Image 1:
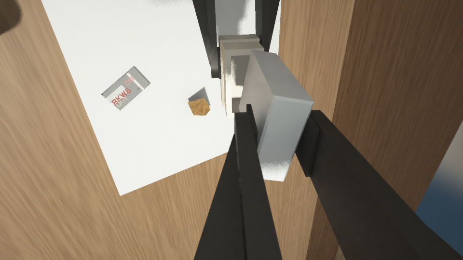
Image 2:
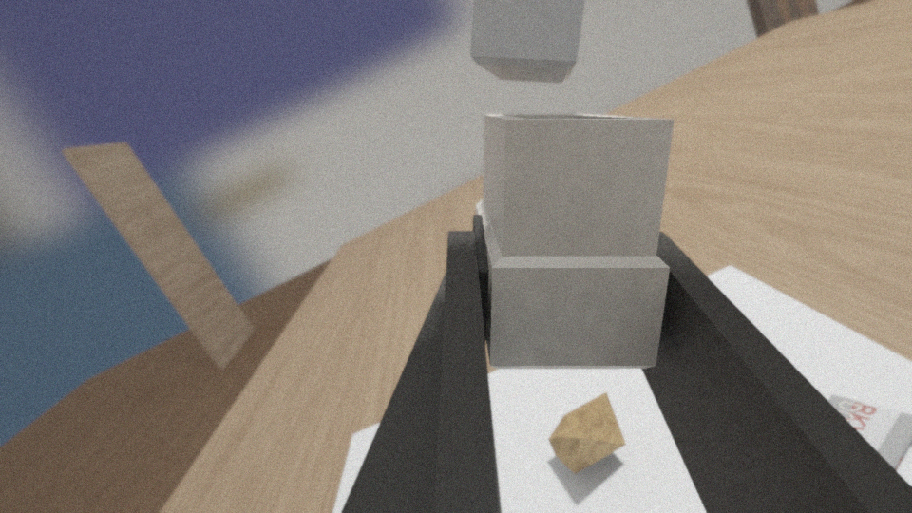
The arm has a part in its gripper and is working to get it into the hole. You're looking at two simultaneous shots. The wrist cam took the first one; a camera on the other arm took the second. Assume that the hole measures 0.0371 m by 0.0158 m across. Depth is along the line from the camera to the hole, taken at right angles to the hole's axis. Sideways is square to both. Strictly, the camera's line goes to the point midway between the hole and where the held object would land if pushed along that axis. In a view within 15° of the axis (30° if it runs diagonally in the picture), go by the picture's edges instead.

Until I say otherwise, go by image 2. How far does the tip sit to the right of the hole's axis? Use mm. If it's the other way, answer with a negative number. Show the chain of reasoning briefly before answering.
Tip at [527, 75], hole at [556, 116]
Gap along the axis ≈ 6.6 mm
Pushed straight in, it lands at [526, 116]
Its miss has a component of 30.1 px to the left
Scale that way ≈ 5.79 px/mm
Offset = 30.1 / 5.79 = 5.2 mm
Final answer: -5.2

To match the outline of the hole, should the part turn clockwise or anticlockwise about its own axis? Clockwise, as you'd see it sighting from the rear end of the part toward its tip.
anticlockwise

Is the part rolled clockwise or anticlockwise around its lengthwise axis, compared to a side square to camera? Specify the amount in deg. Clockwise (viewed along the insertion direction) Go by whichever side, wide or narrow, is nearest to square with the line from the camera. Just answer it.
3° clockwise

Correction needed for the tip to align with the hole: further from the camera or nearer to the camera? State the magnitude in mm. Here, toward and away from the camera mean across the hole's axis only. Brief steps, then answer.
Image 2: tip at [527, 75], hole at [556, 116]
Image 1: tip at [256, 81], hole at [244, 85]
Let g be the gap along the axis, d the offset away from image 2's camera, and s the offset to the right in image 2
s ≈ -5.2 mm
In image 2 it looks 6.5 mm out along the axis: 1.0 g + 0.02 d = 6.5
In image 1 it looks 0.3 mm out along the axis: 0.38 g + 0.79 d - 0.48 s = 0.3
Solving: g = 6.6 mm, d = -6.0 mm
Final answer: 6.0 mm further

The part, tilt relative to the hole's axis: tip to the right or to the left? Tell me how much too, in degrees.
4° left

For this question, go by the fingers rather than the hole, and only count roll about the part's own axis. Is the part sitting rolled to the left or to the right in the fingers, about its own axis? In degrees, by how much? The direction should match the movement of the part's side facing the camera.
11° left
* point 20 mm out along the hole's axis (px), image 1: [249, 98]
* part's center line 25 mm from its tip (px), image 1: [262, 98]
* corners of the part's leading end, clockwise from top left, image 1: [252, 50], [273, 54], [259, 107], [240, 104]
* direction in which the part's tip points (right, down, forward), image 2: [-0.06, 0.95, 0.29]
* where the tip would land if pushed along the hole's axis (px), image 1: [254, 77]

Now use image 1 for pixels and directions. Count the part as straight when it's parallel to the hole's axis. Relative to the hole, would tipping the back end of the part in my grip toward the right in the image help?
Yes

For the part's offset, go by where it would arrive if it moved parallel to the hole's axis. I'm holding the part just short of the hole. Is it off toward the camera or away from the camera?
It's off toward the camera.

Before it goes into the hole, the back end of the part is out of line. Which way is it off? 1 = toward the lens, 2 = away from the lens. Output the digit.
1

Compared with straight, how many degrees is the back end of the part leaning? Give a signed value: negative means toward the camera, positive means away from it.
-2°
